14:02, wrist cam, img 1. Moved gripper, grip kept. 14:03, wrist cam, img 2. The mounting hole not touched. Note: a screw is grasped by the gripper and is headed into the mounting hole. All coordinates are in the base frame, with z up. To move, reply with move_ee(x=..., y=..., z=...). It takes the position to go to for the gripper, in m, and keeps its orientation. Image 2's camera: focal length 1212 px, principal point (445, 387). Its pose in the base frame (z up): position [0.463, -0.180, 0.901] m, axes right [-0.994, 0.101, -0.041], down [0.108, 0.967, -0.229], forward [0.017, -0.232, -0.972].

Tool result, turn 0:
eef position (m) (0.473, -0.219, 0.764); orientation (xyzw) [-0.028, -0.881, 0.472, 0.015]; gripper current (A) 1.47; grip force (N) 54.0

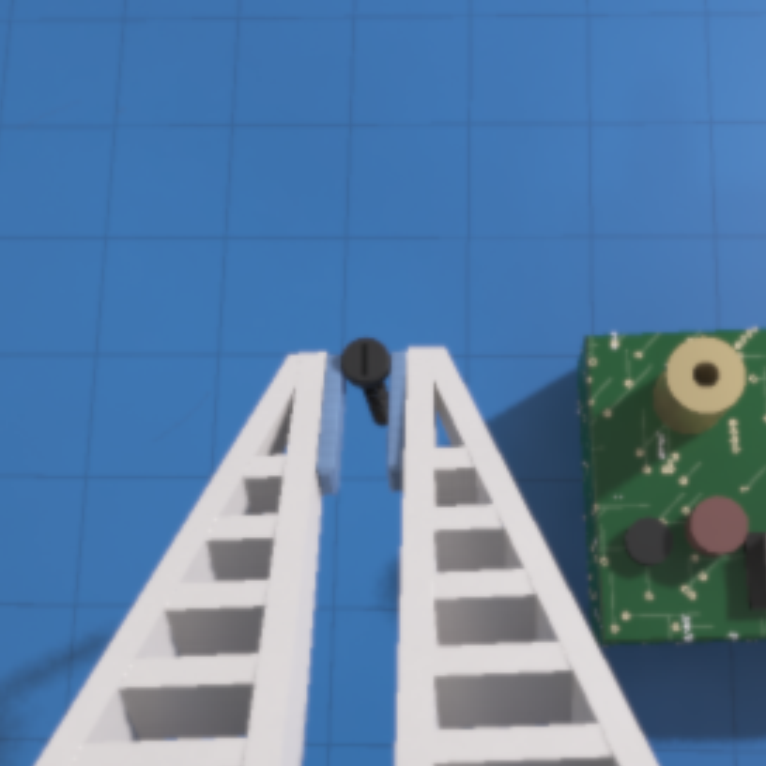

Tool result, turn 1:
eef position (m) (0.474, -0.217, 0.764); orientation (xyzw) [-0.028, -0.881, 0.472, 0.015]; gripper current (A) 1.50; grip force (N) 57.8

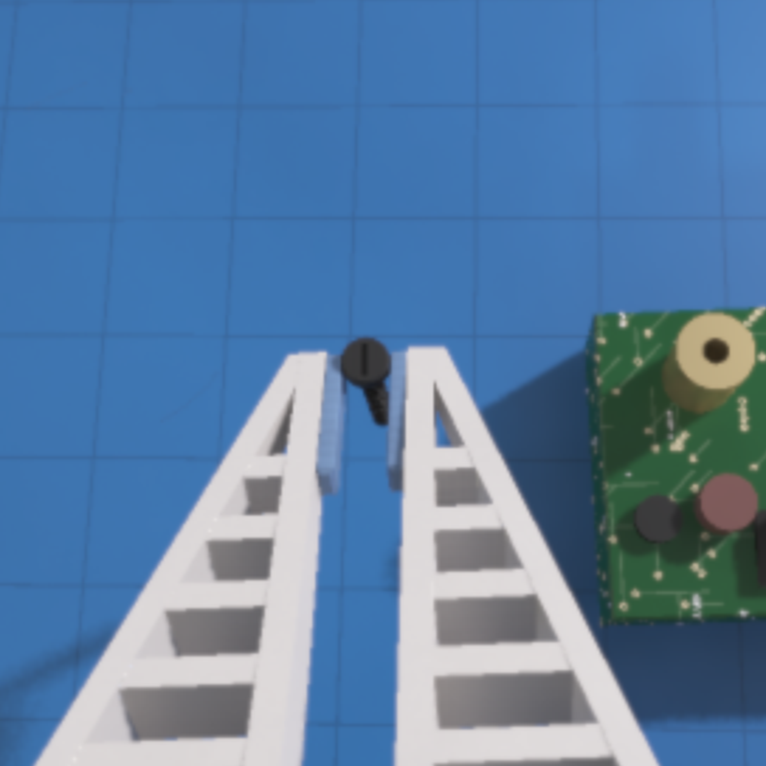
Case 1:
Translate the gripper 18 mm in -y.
move_ee(x=0.474, y=-0.235, z=0.764)
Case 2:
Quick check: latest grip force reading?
57.8 N
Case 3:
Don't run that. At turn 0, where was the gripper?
(0.473, -0.219, 0.764)
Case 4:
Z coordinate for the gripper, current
0.764
